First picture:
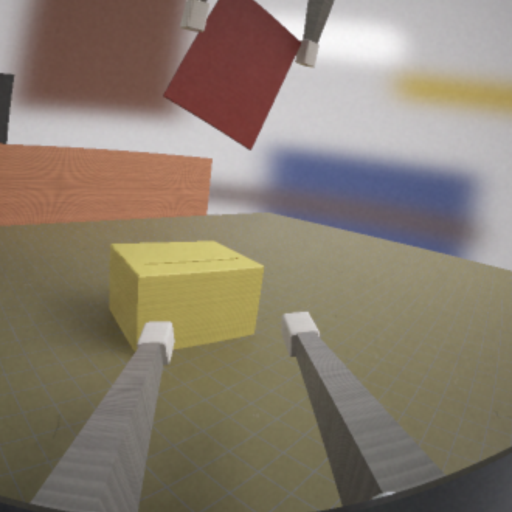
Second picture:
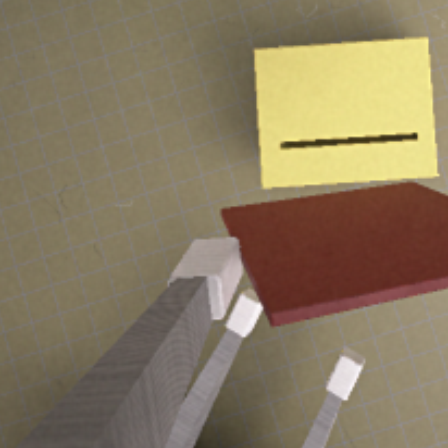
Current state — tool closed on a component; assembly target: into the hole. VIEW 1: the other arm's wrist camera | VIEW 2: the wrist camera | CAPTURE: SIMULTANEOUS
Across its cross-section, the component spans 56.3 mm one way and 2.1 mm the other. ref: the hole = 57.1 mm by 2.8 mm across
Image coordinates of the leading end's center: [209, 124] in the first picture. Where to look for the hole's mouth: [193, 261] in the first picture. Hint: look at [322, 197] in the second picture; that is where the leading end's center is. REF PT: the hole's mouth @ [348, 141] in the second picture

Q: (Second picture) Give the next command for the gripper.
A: Tilt the component's rear end 22° left, pivoting on its leading end. Move the component 2 mm right and 9 mm up in the image. Then guide it straight in.
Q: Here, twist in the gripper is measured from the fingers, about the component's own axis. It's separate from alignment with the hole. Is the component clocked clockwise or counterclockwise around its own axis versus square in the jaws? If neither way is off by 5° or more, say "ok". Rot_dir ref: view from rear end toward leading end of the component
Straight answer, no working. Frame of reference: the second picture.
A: ok
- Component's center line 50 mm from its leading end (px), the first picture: [250, 45]
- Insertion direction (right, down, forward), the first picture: [-0.10, 0.98, 0.16]
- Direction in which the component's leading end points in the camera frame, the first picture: [-0.43, 0.90, -0.01]
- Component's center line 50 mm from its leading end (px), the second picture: [387, 243]
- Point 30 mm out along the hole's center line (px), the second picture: [342, 149]
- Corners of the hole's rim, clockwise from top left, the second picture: [279, 142], [416, 132], [417, 139], [279, 149]
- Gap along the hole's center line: 73 mm
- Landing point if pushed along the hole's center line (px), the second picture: [342, 163]
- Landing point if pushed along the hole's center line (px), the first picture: [196, 266]
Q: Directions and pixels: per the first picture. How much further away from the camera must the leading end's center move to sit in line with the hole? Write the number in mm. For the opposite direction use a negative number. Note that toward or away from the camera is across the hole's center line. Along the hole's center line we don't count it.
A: 9
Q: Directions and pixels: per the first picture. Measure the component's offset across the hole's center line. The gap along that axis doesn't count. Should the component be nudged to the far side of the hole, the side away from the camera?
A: Yes
